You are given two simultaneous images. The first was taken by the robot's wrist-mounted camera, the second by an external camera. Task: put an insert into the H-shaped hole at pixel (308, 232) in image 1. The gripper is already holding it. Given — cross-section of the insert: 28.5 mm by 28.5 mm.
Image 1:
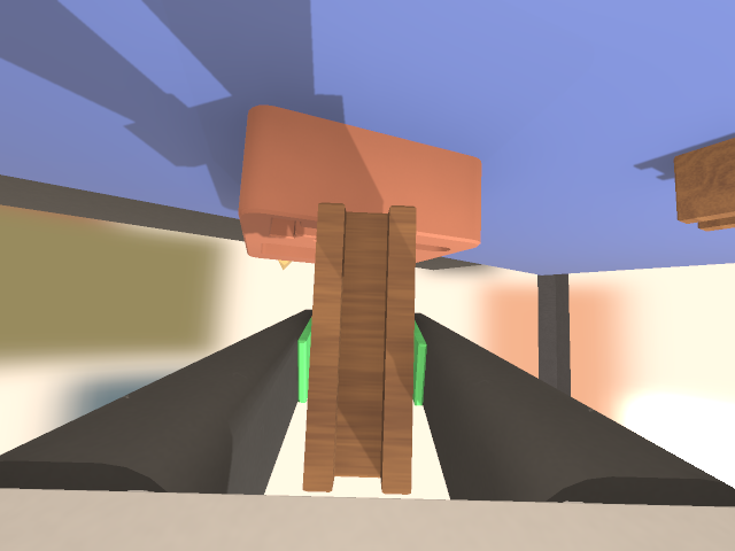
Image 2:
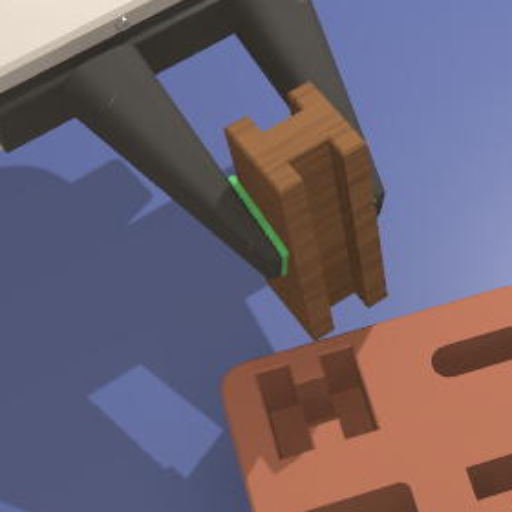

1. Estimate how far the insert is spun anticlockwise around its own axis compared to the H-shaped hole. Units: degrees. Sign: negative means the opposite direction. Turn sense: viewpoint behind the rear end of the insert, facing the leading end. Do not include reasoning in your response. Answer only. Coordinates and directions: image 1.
19
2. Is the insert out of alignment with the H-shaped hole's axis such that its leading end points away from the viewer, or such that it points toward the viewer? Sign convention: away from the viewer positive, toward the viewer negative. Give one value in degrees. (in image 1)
0
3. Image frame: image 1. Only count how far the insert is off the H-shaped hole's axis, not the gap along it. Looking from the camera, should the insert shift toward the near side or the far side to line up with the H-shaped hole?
Far side
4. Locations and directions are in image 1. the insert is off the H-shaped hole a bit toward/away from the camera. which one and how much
toward, 33.5 mm
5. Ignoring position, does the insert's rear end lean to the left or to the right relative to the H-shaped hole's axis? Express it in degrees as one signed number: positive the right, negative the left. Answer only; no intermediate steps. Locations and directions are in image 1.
1
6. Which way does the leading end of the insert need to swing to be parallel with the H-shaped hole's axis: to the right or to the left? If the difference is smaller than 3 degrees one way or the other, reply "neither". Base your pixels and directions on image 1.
neither
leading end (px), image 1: [366, 217]
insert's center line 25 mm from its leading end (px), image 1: [364, 292]
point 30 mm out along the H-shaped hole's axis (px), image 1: [303, 301]
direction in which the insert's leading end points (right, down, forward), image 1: [0.04, -0.99, 0.11]
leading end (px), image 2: [327, 290]
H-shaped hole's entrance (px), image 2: [316, 400]
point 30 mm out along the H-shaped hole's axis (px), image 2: [302, 353]
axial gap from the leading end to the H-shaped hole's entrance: 1.3 mm
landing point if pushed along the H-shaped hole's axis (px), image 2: [327, 293]
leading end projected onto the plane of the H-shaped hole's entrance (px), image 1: [367, 214]
